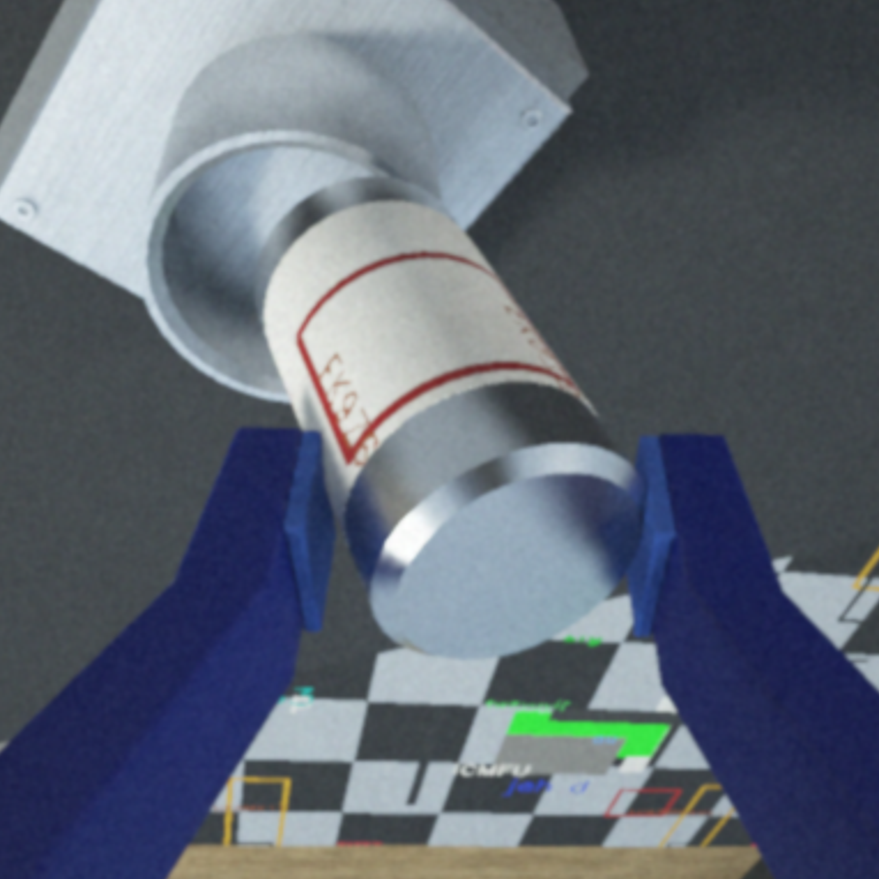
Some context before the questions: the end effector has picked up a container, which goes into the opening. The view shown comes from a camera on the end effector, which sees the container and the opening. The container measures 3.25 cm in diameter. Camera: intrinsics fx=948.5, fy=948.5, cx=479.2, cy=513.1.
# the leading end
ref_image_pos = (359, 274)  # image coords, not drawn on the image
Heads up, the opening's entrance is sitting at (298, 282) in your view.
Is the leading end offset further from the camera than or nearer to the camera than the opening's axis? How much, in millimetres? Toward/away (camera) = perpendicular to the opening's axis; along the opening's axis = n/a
Nearer, 6.8 mm
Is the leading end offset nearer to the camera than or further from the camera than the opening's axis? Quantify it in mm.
Nearer, 6.8 mm
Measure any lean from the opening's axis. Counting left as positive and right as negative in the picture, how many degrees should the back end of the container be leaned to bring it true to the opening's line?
15°
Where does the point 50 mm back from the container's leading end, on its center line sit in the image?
(478, 493)
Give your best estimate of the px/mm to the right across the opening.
6.4
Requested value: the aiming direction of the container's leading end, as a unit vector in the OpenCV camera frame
[-0.36, -0.67, 0.65]
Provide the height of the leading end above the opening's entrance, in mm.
7.5 mm
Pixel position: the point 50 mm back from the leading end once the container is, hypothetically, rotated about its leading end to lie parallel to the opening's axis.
(364, 511)
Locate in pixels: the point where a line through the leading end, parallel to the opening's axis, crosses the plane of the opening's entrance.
(359, 248)
